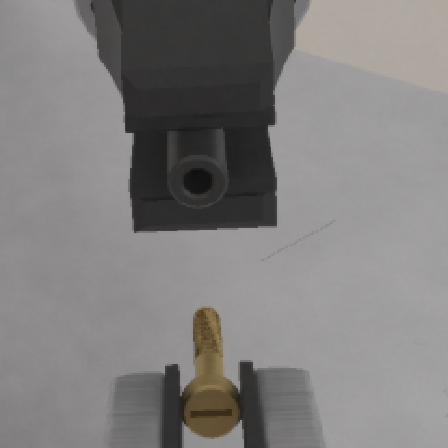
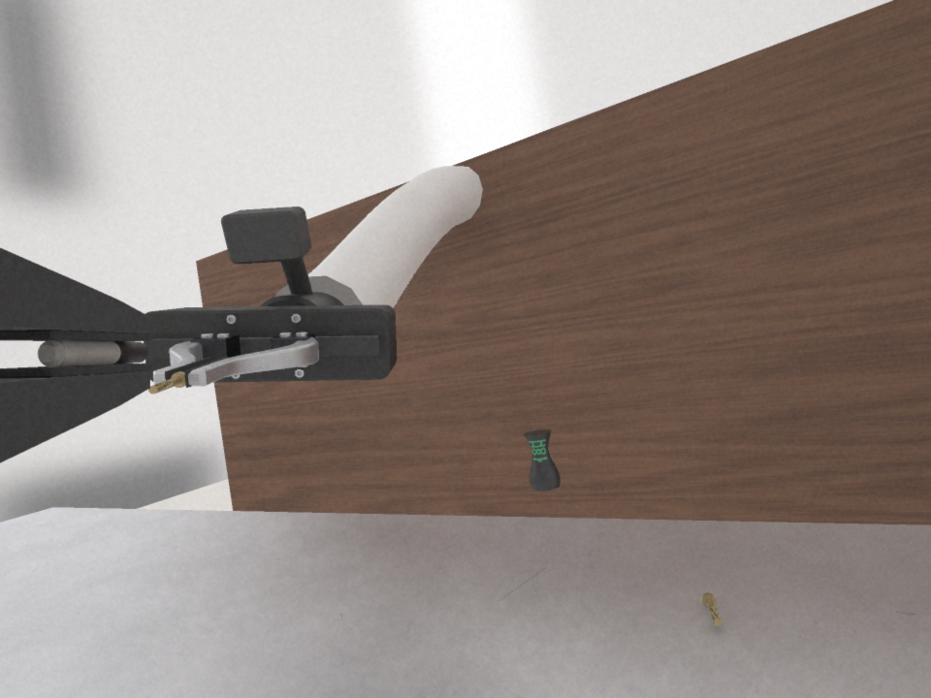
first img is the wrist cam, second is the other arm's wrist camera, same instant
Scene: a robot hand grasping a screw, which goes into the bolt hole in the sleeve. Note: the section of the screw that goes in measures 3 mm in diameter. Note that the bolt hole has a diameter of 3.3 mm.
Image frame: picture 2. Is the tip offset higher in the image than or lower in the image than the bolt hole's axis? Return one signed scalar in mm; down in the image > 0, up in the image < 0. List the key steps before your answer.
Tip at [152, 390], bolt hole at [138, 352]
Gap along the axis ≈ 7.5 mm
Pushed straight in, it lands at [138, 392]
Its miss has a component of 39.8 px down in the image
Scale that way ≈ 3.15 px/mm
Offset = 39.8 / 3.15 = 12.6 mm
Answer: 12.6

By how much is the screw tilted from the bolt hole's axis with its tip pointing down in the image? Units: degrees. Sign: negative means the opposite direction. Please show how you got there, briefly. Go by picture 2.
Tip at [152, 390]
10 mm back along its center line: [169, 383]
If it were straight, that would be at [169, 387]
The difference has a component of 4.0 px up in the image
At about 2.83 px/mm, that's 4.0 / 2.83 = 1.4 mm
Its back end leans asin(1.4 / 10) = 8° that way, so its tip points down in the image
Answer: 8

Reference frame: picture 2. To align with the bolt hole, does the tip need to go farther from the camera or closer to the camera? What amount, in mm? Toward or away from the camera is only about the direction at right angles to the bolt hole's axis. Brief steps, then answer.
Picture 2: tip at [152, 390], bolt hole at [138, 352]
Picture 1: tip at [206, 318], bolt hole at [197, 183]
Let g be the gap along the axis, d the offset away from picture 2's camera, and s the offset downward in picture 2
s ≈ 12.6 mm
In picture 2 it looks 3.8 mm out along the axis: 0.53 g - 0.84 d + 0.05 s = 3.8
In picture 1 it looks 0.3 mm across the axis (right is positive): 1.0 d - 0.06 s = 0.3
Solving: g = 7.7 mm, d = 1.1 mm
Answer: Closer, 1.1 mm
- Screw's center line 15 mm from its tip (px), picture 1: [210, 396]
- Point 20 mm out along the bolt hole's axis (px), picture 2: [174, 351]
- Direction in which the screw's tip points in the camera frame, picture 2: [0.03, 0.14, -0.99]
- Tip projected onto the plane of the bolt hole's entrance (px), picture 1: [204, 278]

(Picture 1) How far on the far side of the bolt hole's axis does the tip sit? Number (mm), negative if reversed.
12.7

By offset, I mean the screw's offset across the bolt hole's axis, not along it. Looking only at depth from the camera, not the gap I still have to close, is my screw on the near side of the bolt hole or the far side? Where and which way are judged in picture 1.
It's on the far side.
